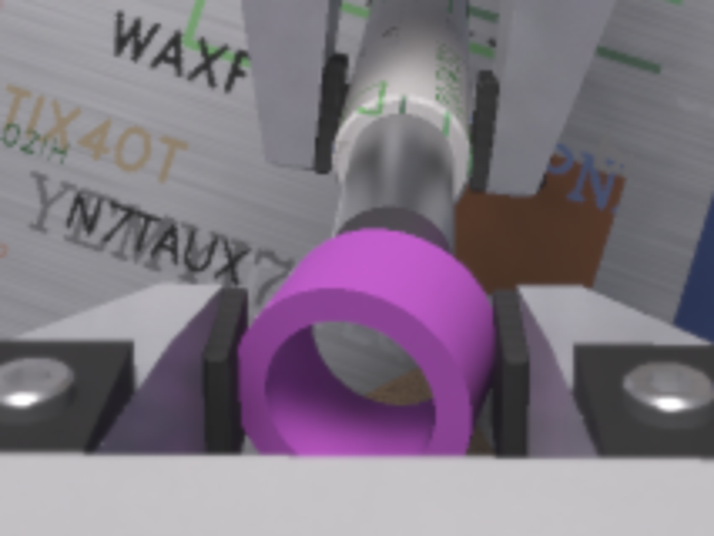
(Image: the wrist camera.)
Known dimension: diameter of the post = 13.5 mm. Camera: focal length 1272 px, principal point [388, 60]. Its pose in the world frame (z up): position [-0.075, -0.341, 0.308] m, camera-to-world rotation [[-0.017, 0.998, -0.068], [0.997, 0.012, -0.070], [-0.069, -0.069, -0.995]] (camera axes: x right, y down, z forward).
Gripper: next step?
Swing the grasped part's rear end 13 deg right, pivoting on its leading end. Shift the grasped part 2.8 mm closer to the camera. Then guide it straight on.
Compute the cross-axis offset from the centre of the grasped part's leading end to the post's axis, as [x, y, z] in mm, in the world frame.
[-2.7, -0.3, 1.0]
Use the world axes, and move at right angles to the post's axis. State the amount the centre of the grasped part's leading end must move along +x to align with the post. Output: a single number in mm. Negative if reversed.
-2.7
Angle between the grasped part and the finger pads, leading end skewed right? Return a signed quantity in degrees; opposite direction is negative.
15
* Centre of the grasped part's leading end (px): [388, 332]
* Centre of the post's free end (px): [390, 264]
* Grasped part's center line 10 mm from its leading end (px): [359, 383]
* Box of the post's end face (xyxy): [327, 206, 453, 321]
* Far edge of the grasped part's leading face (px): [378, 429]
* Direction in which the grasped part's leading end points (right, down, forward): [0.27, -0.28, 0.92]
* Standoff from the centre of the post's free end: 9.5 mm
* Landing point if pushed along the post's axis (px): [393, 289]
